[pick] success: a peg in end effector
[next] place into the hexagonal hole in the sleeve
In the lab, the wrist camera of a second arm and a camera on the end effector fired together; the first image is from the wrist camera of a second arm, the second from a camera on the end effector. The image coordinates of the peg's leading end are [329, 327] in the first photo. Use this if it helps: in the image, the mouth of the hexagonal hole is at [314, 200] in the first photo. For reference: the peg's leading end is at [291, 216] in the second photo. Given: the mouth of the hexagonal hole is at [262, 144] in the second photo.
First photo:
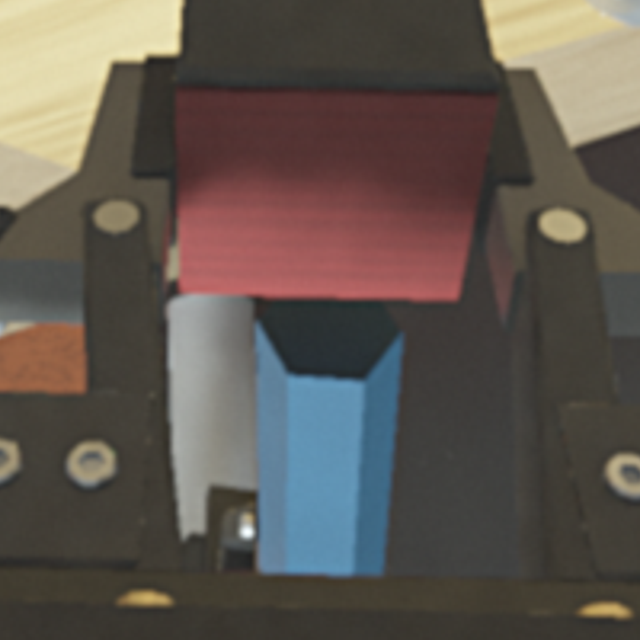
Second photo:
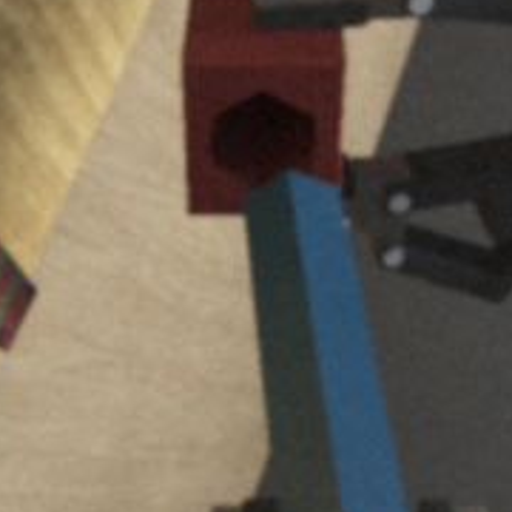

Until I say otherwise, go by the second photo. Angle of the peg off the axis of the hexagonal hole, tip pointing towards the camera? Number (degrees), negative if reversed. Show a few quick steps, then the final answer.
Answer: Tip at [291, 216]
50 mm back along its center line: [321, 403]
If it were straight, that would be at [294, 396]
The difference has a component of 8.0 px further from the camera
At about 4.62 px/mm, that's 8.0 / 4.62 = 1.7 mm
Its back end leans asin(1.7 / 50) = 2° that way, so its tip points nearer to the camera
=> +2

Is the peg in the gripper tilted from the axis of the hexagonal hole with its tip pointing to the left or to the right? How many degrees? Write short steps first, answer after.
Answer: Tip at [291, 216]
50 mm back along its center line: [321, 403]
If it were straight, that would be at [294, 396]
The difference has a component of 26.7 px to the right
At about 6.33 px/mm, that's 26.7 / 6.33 = 4.2 mm
Its back end leans asin(4.2 / 50) = 5° that way, so its tip points to the left
=> Left, 5 degrees

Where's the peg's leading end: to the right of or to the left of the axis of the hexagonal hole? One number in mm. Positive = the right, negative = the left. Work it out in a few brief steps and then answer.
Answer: Tip at [291, 216], hexagonal hole at [262, 144]
Gap along the axis ≈ 20.8 mm
Pushed straight in, it lands at [290, 158]
Its miss has a component of 28.1 px to the right
Scale that way ≈ 4.96 px/mm
Offset = 28.1 / 4.96 = 5.7 mm
=> +5.7

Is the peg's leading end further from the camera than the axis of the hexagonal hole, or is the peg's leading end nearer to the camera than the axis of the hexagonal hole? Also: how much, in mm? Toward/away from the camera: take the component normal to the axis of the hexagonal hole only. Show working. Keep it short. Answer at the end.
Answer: The second photo: tip at [291, 216], hexagonal hole at [262, 144]
The first photo: tip at [329, 327], hexagonal hole at [314, 200]
Let g be the gap along the axis, d the offset away from the second photo's camera, and s the offset to the right in the second photo
s ≈ 5.7 mm
In the second photo it looks 13.1 mm out along the axis: 0.51 g + 0.86 d - 0.02 s = 13.1
In the first photo it looks 17.5 mm out along the axis: 0.65 g - 0.06 d + 0.76 s = 17.5
Solving: g = 20.6 mm, d = 3.2 mm
=> Further, 3.2 mm

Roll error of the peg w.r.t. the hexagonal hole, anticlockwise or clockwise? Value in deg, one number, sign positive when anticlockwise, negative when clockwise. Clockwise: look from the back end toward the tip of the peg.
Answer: +5

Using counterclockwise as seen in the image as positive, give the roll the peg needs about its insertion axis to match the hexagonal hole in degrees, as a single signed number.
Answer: -5

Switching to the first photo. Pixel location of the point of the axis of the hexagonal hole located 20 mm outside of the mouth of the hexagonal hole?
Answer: [306, 290]

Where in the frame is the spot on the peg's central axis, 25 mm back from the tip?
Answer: [325, 434]

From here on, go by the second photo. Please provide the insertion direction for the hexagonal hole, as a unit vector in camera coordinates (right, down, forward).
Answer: [0.02, -0.69, 0.73]

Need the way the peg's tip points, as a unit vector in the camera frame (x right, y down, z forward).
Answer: [-0.07, -0.71, 0.70]

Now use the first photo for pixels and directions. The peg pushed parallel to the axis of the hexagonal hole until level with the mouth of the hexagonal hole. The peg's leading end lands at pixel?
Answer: [338, 234]

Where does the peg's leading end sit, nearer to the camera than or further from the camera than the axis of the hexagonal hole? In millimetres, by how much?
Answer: Nearer, 5.3 mm
